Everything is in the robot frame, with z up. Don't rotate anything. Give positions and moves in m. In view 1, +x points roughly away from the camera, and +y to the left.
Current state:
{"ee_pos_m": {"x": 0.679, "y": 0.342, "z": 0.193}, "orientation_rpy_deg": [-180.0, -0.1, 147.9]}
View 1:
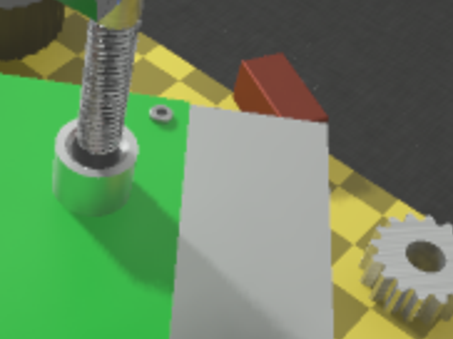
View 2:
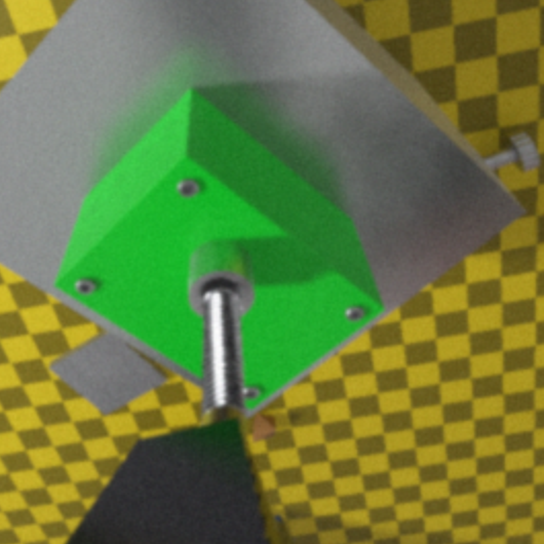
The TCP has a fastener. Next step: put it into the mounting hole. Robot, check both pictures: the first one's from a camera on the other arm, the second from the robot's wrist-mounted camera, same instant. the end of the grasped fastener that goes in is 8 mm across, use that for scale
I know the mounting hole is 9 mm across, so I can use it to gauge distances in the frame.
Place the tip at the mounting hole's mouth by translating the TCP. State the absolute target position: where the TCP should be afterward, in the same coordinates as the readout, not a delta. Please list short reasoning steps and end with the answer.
Now at {"x": 0.679, "y": 0.342, "z": 0.193}
Move by {"x": 0.000, "y": 0.000, "z": -0.002}
x: 0.679 + 0.000 = 0.679
y: 0.342 + 0.000 = 0.342
z: 0.193 - 0.002 = 0.191
=> {"x": 0.679, "y": 0.342, "z": 0.191}
